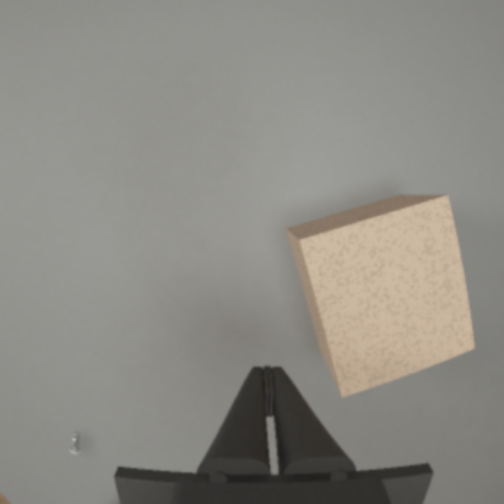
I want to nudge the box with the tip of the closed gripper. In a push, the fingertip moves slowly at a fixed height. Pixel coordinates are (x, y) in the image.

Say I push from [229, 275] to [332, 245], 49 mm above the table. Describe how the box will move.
It slides, and turns clockwise by about 20° (seen from above).
